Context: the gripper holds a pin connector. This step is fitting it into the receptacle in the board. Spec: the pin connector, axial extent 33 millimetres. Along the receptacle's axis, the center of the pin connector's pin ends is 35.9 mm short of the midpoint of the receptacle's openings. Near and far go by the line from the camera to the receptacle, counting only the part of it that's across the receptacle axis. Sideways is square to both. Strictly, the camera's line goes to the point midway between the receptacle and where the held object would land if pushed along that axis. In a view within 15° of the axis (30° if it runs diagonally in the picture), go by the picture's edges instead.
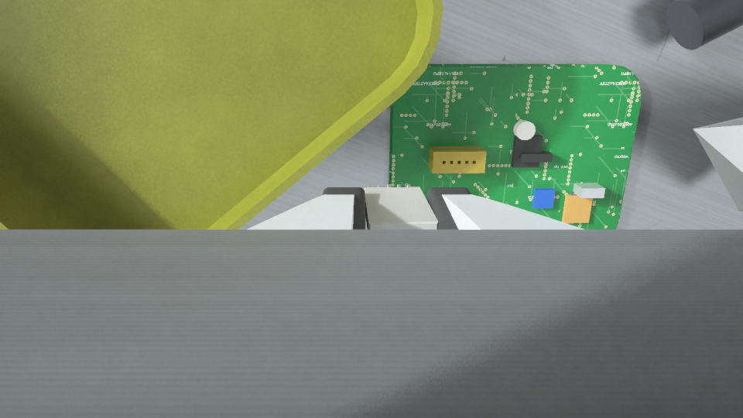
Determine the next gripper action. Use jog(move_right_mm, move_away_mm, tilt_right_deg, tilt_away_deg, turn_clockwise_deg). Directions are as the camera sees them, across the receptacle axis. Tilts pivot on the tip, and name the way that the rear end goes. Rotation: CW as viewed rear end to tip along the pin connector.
jog(20.9, 16.6, -1, 1, 0)

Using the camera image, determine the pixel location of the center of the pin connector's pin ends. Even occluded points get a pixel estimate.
[388, 185]

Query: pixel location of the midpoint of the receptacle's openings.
[459, 162]

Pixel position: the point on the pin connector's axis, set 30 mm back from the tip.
[401, 225]

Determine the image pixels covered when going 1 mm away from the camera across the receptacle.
2.9

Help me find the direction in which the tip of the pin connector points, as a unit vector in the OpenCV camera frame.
[-0.03, -0.31, 0.95]

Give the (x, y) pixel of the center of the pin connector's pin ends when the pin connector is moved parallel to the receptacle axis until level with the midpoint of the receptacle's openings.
[379, 154]

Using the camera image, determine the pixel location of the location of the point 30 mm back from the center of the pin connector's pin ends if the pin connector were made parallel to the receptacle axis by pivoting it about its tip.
[401, 228]

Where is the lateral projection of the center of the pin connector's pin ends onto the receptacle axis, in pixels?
[489, 195]
